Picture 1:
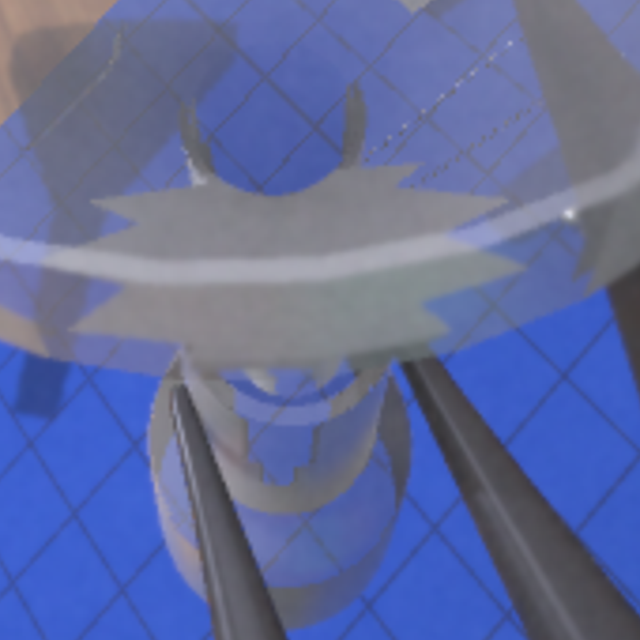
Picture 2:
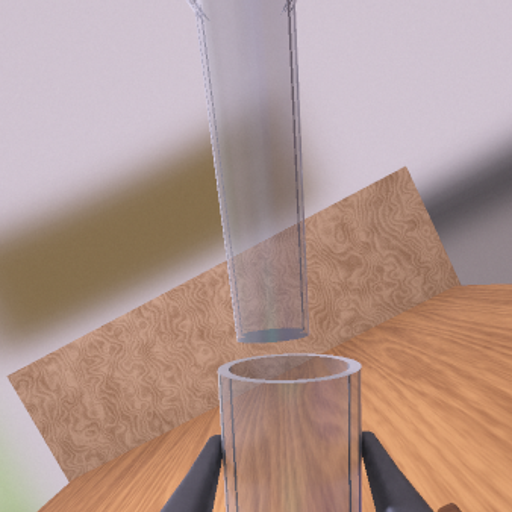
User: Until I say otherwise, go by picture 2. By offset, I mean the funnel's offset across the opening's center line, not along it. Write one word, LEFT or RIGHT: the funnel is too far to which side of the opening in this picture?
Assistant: LEFT
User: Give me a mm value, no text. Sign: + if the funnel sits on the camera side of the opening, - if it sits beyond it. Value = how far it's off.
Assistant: 4.8
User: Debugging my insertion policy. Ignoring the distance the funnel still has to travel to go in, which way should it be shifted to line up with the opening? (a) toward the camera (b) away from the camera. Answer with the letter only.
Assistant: b
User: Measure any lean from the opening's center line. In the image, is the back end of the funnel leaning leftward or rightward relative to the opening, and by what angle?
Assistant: Leftward, 3°
